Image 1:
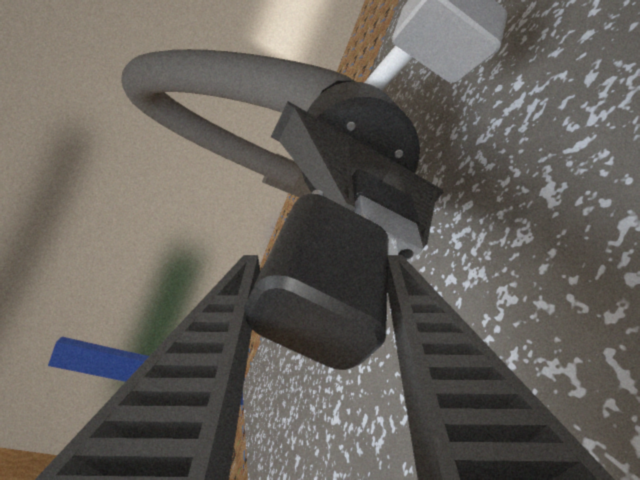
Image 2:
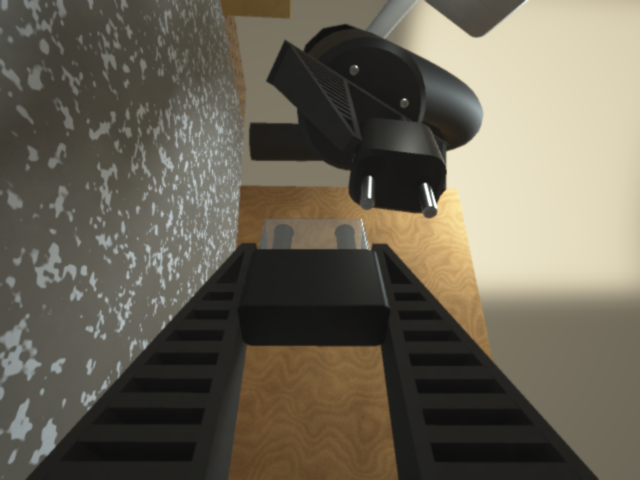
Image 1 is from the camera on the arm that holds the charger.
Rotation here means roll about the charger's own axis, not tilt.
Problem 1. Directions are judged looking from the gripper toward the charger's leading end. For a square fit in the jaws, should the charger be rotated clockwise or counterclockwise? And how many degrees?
Counterclockwise, 27°
